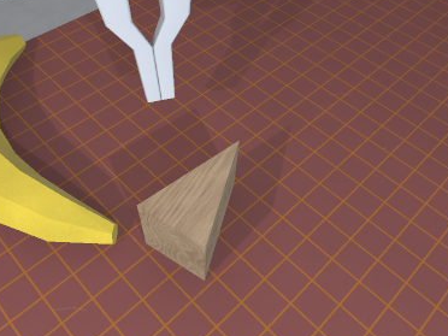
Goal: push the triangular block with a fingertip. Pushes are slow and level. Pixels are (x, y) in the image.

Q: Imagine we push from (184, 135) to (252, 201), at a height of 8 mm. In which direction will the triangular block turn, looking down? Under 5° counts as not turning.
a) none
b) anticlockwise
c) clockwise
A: c
